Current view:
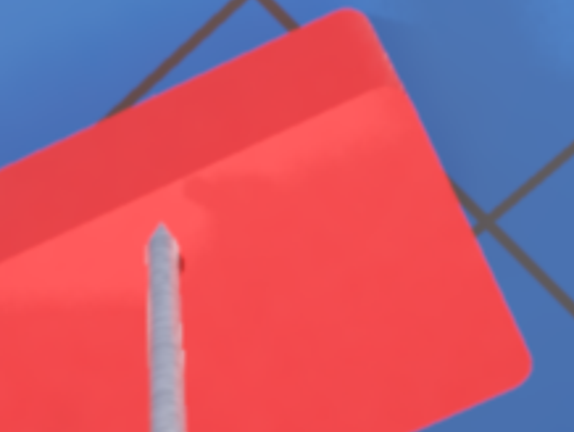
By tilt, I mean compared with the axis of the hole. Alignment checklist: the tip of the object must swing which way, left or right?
left
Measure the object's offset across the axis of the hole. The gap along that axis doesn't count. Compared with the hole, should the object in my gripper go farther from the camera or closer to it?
It should go farther from the camera.
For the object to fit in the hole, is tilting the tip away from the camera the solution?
Yes
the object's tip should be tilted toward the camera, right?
no
